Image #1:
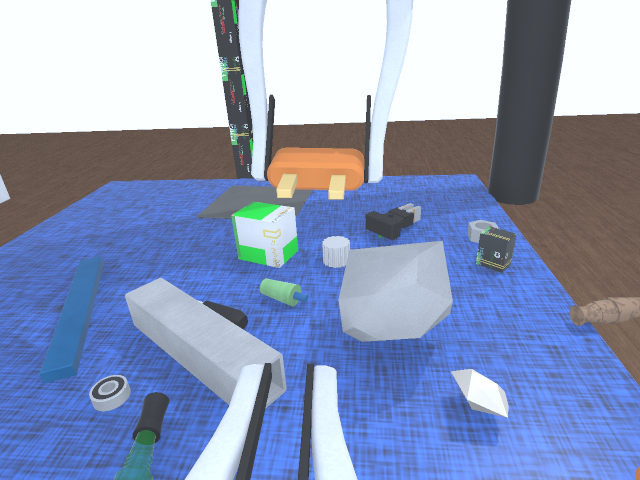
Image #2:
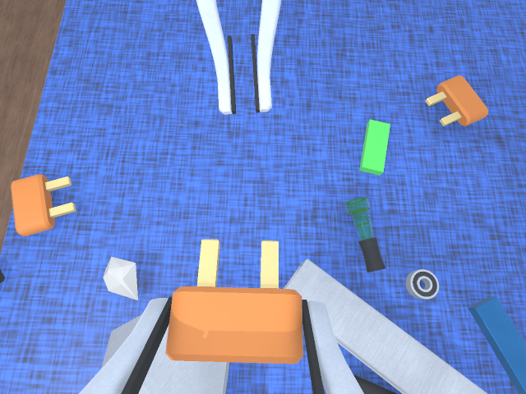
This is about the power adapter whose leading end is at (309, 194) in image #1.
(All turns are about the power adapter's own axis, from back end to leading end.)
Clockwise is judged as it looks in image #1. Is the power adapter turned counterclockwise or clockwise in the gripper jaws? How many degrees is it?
0°
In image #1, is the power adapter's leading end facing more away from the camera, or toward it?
Toward
